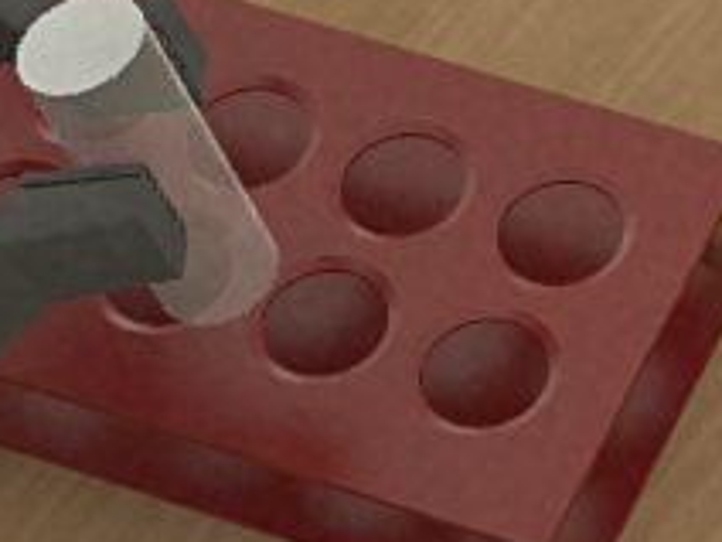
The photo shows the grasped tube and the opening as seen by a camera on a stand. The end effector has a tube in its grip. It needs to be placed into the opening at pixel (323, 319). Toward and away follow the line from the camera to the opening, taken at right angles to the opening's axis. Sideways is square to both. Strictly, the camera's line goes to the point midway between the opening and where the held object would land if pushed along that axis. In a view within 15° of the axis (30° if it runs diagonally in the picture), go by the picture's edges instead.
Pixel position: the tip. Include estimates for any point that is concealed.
(222, 279)
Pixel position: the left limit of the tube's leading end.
(170, 303)
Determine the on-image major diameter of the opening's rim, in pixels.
132 px
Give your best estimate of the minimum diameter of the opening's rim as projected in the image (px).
105 px
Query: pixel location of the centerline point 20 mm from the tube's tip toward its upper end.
(162, 180)
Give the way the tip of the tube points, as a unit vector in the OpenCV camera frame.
[0.21, 0.60, 0.77]
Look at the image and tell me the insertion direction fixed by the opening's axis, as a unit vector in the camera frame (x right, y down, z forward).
[0.05, 0.53, 0.85]
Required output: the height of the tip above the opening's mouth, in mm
23.1 mm
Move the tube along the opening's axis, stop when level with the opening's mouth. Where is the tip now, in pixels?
(260, 375)
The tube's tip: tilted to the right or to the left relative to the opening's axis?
right
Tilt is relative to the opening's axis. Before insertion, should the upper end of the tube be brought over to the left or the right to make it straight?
right
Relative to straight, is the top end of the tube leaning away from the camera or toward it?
It leans 9 degrees away from the camera.
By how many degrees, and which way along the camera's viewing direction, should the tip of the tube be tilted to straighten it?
9° away from the camera
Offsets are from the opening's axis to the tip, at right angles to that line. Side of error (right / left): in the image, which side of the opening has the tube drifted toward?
Left
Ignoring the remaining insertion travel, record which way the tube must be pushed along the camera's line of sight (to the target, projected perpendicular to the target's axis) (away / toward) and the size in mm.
Away, 5.3 mm
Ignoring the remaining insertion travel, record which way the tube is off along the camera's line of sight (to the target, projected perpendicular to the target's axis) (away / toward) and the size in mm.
Toward, 5.3 mm
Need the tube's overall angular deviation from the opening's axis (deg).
11°
